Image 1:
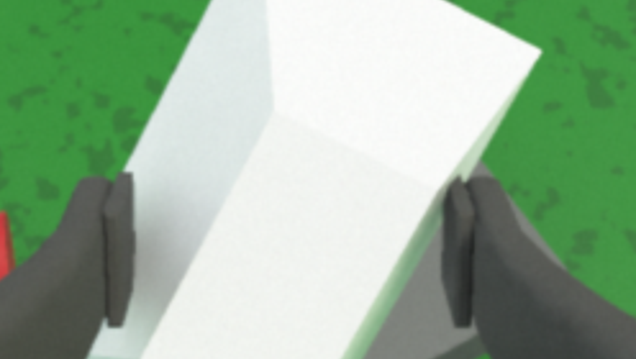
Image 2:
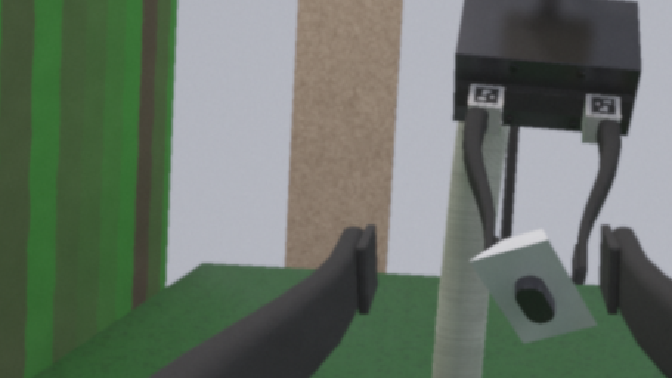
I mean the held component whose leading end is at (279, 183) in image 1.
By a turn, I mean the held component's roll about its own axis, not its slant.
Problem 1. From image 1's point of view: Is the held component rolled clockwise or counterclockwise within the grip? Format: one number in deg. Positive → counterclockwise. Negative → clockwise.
-28
